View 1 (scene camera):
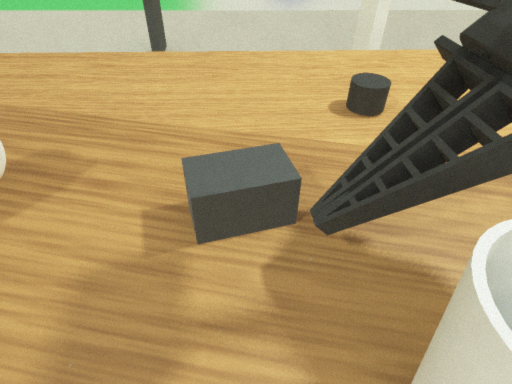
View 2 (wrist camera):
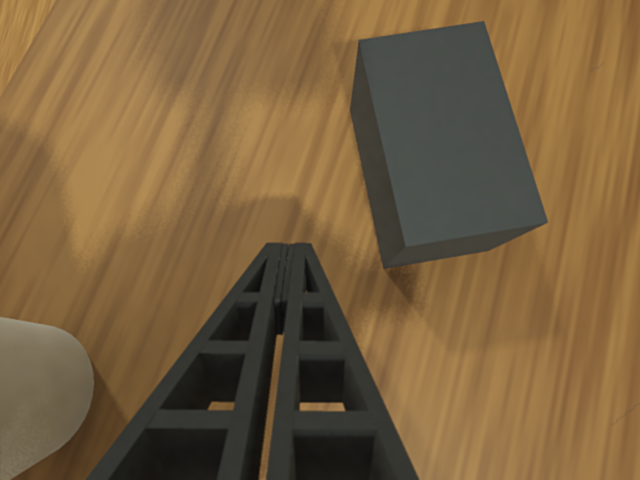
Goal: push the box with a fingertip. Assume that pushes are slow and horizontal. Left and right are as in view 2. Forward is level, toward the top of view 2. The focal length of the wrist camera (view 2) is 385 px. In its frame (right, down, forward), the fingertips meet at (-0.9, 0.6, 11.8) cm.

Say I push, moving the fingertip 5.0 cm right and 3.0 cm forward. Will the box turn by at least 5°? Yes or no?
Yes

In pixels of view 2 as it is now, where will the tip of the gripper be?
(445, 167)

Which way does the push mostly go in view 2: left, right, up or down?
right

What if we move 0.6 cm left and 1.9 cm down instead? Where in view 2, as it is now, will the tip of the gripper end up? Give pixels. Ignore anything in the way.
(277, 269)

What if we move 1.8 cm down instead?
(293, 268)

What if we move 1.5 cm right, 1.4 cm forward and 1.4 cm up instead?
(338, 201)

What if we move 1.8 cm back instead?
(290, 317)

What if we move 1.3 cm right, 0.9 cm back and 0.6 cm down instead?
(333, 289)

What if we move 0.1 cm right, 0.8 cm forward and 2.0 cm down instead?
(298, 247)
